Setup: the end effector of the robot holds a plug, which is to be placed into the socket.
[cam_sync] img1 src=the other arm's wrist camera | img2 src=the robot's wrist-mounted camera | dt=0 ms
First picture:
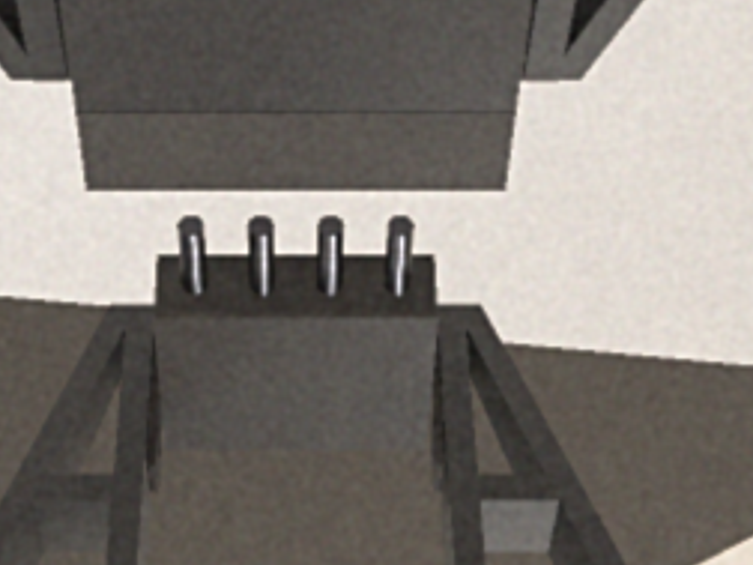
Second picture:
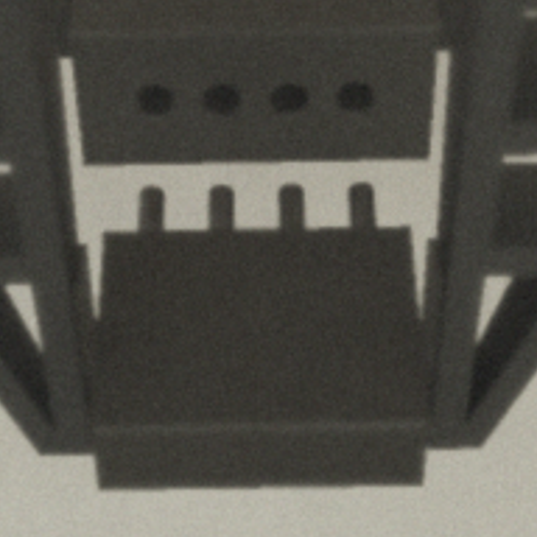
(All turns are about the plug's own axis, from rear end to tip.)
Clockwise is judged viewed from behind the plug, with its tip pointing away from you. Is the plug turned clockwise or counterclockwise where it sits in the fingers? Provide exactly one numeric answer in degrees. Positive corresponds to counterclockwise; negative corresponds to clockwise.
0
